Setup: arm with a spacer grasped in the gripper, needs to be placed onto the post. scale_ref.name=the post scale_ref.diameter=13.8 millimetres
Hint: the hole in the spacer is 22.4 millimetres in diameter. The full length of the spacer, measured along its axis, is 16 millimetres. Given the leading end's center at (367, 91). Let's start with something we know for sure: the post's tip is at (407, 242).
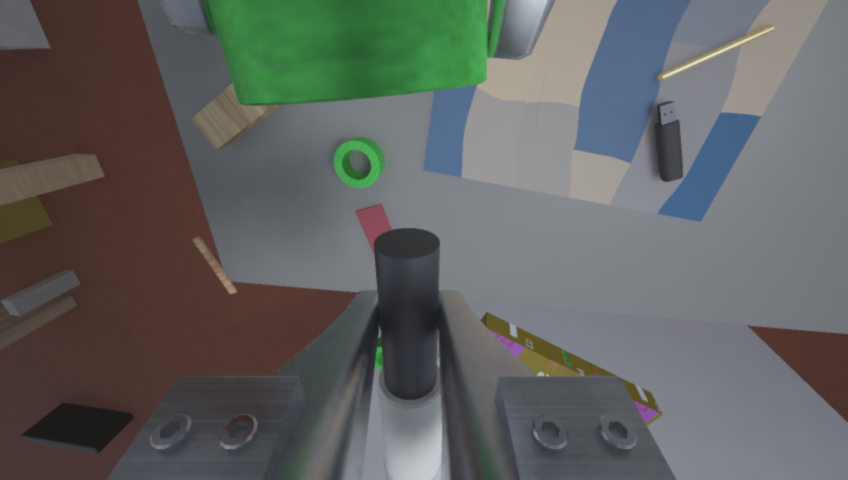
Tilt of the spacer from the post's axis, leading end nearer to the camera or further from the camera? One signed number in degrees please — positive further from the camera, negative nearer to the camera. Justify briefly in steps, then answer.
If it were straight, the spacer would be seen about 86° from end-on
It's seen about 88° from end-on
Its tail end leans 88 - 86 = 2° further from the camera, so its leading end points nearer to the camera
=> -2
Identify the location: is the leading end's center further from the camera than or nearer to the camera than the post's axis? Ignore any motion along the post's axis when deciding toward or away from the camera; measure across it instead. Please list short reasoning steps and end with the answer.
Leading end at (367, 91), post at (407, 242)
Gap along the axis ≈ 29.3 mm
Pushed straight on, it lands at (379, 261)
Its miss has a component of 18.0 px nearer to the camera
Scale that way ≈ 2.47 px/mm
Offset = 18.0 / 2.47 = 7.3 mm
=> nearer
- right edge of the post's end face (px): (439, 240)
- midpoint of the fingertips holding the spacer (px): (357, 47)
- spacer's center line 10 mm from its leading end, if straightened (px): (361, 9)
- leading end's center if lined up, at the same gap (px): (402, 87)
